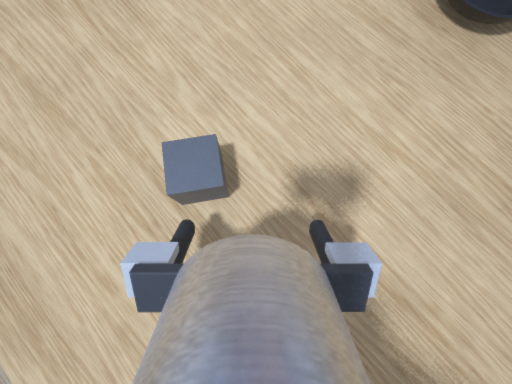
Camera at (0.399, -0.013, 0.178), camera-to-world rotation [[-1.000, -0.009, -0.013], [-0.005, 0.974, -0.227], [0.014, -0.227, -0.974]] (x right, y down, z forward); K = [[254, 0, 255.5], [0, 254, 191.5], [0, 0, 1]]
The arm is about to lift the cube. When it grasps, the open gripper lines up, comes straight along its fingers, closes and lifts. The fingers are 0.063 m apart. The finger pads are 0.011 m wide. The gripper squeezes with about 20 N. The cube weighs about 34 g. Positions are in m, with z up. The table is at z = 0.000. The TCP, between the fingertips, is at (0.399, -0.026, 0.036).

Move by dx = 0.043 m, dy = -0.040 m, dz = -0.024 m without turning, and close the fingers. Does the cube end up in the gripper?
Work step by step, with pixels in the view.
Open fingertips: (143, 171) and (236, 172)
Their height above the table: 0.012 m
Way in: clear.
The fingers overlap it by 0.029 m from their tips.
Width at the pads: 0.033 m
Once gripped, the pads press on it head-on.
Weight: about 34 g
Center of mass: (197, 171)
The pads can hold that.
Answer: Yes.
